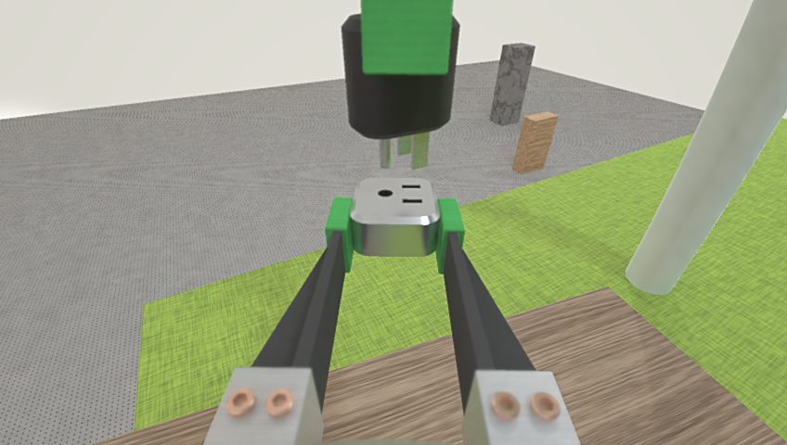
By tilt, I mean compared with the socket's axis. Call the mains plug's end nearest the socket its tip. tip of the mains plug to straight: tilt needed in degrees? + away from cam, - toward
-5°
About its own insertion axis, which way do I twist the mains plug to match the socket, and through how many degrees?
Clockwise, through 24 degrees.
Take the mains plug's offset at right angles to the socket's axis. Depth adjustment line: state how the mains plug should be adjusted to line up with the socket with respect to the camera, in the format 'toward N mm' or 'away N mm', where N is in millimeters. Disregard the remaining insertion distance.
away 1.9 mm
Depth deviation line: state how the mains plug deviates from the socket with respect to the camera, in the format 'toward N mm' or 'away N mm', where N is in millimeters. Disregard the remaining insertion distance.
toward 1.9 mm
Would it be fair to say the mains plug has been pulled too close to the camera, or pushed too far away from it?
pulled
